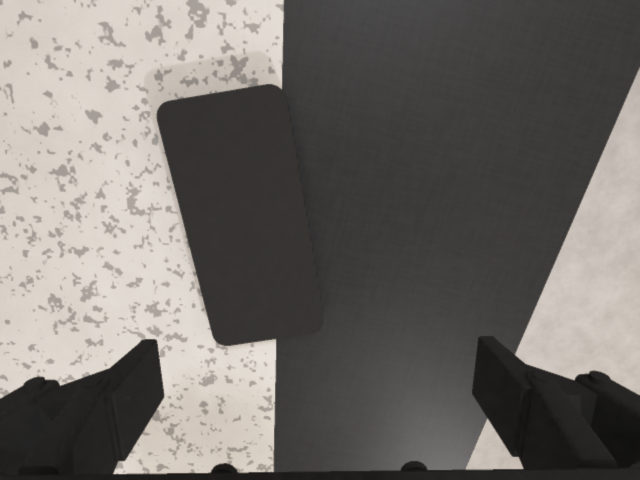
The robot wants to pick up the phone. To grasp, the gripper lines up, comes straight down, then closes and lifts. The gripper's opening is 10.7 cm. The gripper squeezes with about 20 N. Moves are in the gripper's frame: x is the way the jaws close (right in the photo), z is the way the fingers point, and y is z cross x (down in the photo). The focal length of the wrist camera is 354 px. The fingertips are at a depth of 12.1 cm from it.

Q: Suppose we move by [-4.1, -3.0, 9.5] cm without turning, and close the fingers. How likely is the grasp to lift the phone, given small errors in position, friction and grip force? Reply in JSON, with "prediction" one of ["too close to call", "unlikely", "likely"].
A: {"prediction": "too close to call"}
